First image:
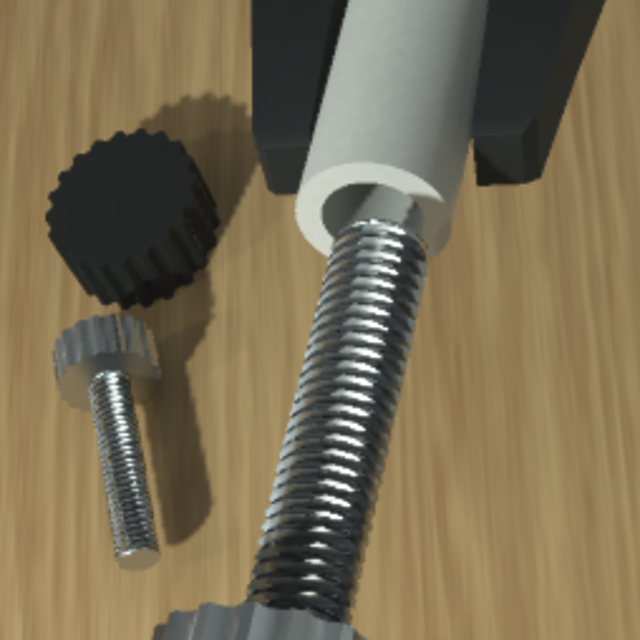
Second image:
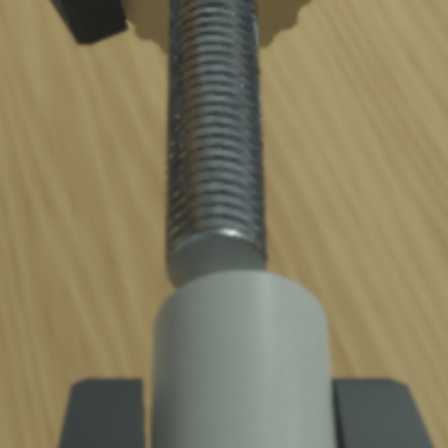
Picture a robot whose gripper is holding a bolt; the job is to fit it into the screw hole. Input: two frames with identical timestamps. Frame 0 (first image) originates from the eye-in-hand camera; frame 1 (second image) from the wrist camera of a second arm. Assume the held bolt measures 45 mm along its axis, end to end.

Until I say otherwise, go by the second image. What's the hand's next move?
Move the bolt 1.6 mm right and 1.8 mm away from the camera. Then slide it straight in.
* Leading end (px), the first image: (381, 250)
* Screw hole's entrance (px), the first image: (372, 220)
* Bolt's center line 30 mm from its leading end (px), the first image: (304, 581)
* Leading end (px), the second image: (216, 270)
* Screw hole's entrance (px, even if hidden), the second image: (239, 330)
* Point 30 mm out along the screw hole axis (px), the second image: (232, 71)
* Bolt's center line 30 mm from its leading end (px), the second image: (212, 22)
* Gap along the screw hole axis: 4.5 mm
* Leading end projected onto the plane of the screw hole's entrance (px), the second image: (216, 315)
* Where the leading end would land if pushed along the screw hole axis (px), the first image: (392, 205)

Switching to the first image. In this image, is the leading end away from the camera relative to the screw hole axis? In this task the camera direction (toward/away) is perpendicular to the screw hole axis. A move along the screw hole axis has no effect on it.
No

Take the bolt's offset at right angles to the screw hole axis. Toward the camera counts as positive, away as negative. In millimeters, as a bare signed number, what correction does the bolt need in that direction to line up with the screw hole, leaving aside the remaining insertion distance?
-2.1
